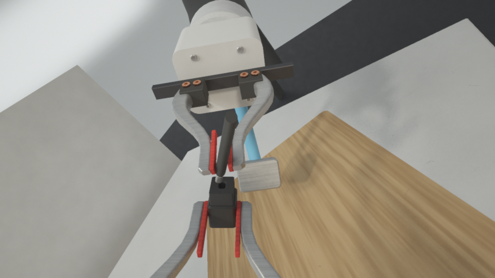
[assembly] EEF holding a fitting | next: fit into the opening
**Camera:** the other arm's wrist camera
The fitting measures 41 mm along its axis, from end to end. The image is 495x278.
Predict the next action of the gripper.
Swing the fitting's back end 10.3° left and 11.8° farther from the camera, pivoting on its tip. Move the fitting 2 mm right. Then guide it straight in.
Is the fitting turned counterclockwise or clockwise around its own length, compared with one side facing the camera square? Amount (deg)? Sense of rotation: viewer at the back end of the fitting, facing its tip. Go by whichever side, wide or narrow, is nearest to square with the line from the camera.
Can't tell exactly from this view: somewhere between 12.0° clockwise and 24.0° counterclockwise. A closer look or another angle would help.
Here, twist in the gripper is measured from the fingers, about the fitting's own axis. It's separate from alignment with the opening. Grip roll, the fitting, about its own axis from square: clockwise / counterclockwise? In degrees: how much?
Can't tell exactly from this view: somewhere between 8.0° clockwise and 28.0° counterclockwise. I'd look again from closer, or from another side.
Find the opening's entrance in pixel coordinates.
(222, 184)
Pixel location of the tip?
(218, 179)
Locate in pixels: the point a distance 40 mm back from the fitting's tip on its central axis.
(231, 118)
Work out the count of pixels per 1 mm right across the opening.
1.8
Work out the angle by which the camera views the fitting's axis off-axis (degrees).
42.9°
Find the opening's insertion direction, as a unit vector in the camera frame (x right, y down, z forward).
[0.00, 0.88, 0.47]
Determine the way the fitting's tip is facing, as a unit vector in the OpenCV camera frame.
[-0.20, 0.77, 0.61]
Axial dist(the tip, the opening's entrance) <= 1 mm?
no
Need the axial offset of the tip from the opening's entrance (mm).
4 mm
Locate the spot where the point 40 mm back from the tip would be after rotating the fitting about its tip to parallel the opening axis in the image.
(214, 109)
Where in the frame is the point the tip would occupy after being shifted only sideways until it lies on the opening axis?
(221, 178)
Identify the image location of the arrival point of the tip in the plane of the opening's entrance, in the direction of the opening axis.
(219, 185)
